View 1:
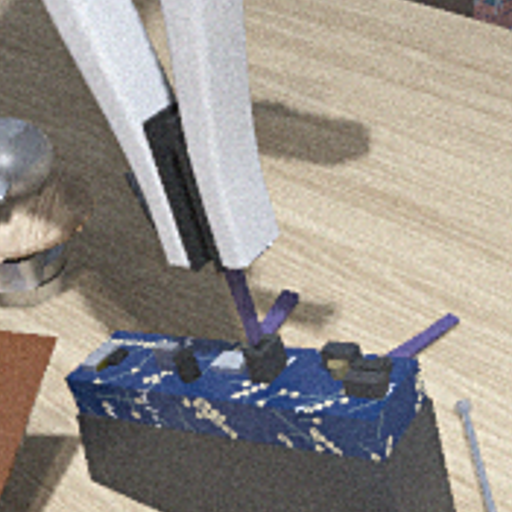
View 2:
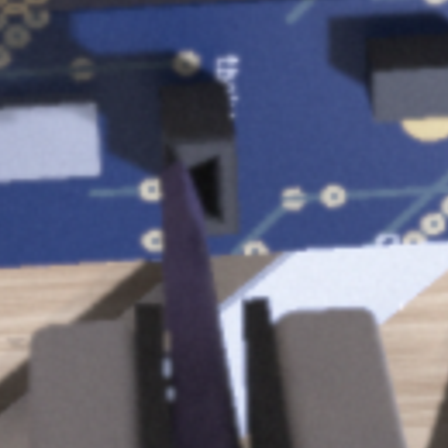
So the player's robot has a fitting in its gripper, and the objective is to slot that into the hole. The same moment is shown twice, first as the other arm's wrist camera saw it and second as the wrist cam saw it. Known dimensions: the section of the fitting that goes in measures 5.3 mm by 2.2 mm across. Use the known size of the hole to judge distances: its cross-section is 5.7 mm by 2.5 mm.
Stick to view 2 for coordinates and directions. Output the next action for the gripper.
Twist the fitting 15 degrees clockwise, as seen from its back end. Shift the fitting 1.8 mm right and 0.7 mm away from the camera. Then guide it straight in.
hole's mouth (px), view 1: (261, 343)
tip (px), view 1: (255, 339)
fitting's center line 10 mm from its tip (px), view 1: (244, 303)
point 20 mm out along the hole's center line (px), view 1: (237, 269)
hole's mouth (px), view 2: (202, 190)
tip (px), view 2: (178, 188)
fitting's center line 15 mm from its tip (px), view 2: (192, 306)
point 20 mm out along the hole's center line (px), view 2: (220, 349)
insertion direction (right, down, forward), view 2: [-0.02, -0.42, 0.91]
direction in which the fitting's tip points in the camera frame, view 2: [-0.04, -0.43, 0.90]
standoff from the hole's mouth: 0.5 mm
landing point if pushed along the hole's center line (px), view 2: (178, 185)
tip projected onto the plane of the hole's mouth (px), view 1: (256, 341)
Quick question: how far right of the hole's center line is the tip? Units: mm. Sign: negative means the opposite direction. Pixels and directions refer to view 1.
-1.0
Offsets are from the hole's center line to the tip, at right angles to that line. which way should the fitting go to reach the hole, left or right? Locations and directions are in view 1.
right
